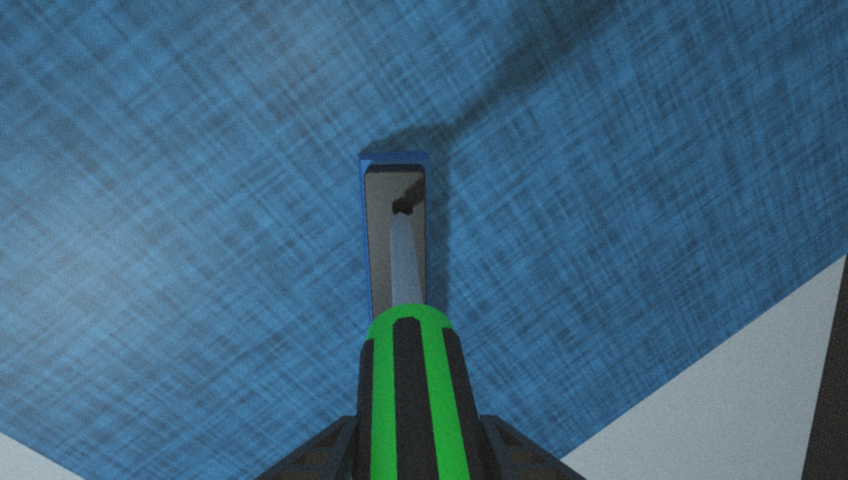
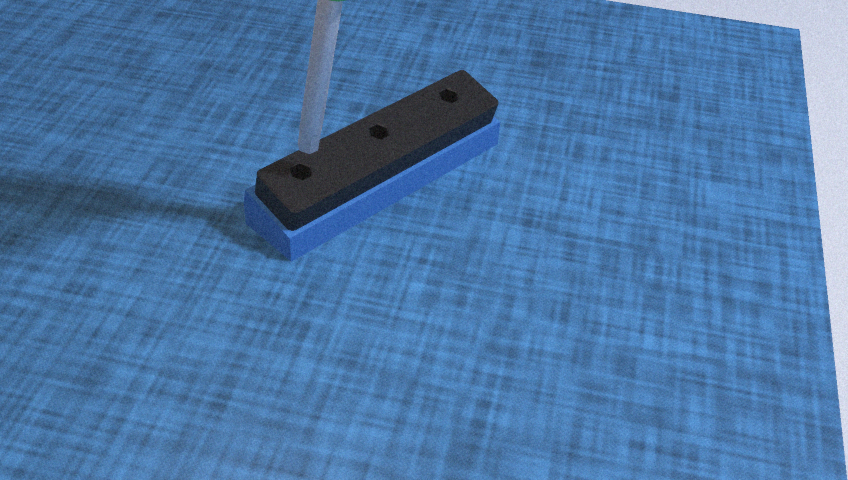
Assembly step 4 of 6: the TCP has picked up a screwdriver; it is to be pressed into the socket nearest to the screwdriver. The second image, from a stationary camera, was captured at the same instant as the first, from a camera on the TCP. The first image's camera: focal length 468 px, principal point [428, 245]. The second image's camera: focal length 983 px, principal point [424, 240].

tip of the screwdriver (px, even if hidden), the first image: [400, 221]
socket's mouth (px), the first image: [402, 207]
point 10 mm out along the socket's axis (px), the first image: [401, 215]
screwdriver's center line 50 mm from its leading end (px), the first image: [406, 287]
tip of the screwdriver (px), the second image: [307, 147]
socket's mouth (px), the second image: [301, 170]
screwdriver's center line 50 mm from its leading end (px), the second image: [323, 41]
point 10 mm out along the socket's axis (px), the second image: [303, 154]
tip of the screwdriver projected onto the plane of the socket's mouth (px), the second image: [303, 170]
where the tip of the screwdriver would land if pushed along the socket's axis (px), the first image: [401, 210]

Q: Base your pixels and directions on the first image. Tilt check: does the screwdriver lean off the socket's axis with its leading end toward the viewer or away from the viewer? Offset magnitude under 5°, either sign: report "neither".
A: neither

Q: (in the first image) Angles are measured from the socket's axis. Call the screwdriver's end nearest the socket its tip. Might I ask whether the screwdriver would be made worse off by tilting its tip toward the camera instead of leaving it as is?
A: Yes

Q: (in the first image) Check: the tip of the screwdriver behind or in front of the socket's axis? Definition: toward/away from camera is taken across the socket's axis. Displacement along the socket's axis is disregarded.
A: behind

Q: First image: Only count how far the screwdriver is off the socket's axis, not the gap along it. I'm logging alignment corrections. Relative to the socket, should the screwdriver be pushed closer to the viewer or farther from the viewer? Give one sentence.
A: It should be pushed closer to the viewer.

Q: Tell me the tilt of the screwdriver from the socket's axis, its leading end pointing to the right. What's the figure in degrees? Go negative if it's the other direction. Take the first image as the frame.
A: -4

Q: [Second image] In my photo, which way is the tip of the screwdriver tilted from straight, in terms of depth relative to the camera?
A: Toward the camera
